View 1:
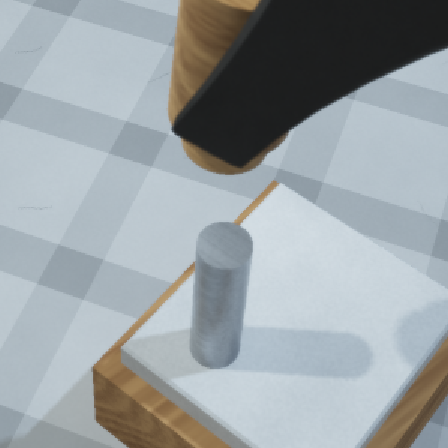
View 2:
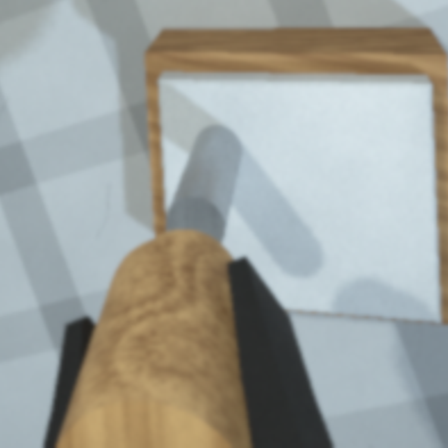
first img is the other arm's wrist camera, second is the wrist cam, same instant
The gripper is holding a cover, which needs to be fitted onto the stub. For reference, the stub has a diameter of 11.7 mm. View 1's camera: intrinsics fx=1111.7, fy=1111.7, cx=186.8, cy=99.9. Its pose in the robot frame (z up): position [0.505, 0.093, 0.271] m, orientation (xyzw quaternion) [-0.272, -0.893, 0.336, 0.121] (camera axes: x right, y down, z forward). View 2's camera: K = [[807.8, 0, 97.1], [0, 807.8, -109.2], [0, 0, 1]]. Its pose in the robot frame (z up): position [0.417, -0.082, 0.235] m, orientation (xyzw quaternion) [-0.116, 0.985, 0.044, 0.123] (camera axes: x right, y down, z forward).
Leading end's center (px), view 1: (224, 141)
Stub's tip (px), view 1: (224, 244)
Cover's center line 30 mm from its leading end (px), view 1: (244, 25)
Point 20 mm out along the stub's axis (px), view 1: (231, 185)
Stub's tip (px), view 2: (195, 225)
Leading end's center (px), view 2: (188, 278)
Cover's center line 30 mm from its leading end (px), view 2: (166, 411)
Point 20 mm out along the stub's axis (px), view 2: (179, 279)
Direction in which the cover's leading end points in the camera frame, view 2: [0.20, -0.08, 0.98]
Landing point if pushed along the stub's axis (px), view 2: (208, 205)
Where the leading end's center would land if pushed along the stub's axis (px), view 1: (217, 225)
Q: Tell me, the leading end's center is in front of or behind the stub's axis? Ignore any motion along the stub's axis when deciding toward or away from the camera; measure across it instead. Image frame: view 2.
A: In front
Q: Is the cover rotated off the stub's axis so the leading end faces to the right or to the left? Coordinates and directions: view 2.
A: Left
